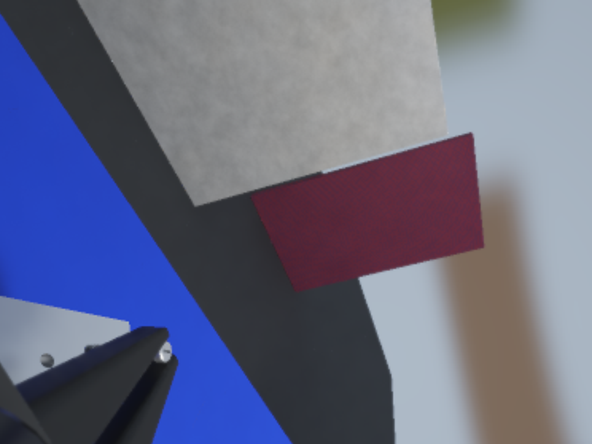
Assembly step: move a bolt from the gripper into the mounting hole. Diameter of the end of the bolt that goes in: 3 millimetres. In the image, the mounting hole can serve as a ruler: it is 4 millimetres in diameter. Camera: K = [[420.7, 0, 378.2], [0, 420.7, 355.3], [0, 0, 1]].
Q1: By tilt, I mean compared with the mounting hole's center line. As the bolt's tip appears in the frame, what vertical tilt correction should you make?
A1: Tip tilted down

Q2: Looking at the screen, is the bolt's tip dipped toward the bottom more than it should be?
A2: No

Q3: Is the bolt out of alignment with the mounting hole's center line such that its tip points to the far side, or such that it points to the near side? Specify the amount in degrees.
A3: 6.7 degrees to the near side

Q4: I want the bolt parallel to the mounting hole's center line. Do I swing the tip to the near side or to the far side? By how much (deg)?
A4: 6.7 degrees to the far side

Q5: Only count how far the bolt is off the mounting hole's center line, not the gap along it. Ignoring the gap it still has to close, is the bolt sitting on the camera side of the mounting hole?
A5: No

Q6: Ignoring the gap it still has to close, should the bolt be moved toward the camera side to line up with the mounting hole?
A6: Yes

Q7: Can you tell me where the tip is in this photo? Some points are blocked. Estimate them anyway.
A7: x=87, y=350

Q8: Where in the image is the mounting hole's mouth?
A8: x=47, y=360

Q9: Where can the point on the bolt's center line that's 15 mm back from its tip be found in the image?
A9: x=144, y=350

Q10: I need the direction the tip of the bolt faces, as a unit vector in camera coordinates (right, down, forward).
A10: [-1.00, -0.02, 0.00]

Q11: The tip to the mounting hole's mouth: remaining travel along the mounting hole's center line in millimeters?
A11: 12 mm

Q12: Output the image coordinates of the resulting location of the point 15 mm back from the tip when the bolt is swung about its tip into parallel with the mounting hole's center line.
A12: x=137, y=338

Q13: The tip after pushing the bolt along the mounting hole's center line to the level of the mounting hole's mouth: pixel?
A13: x=49, y=358
